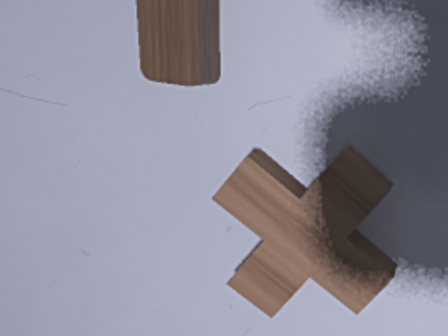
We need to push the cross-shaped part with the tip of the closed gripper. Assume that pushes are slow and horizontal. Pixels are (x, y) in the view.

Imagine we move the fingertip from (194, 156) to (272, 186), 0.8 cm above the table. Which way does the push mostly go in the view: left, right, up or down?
right

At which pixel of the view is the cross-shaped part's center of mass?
(310, 233)

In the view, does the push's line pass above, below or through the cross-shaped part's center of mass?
Above it

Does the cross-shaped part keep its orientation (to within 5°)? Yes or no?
No
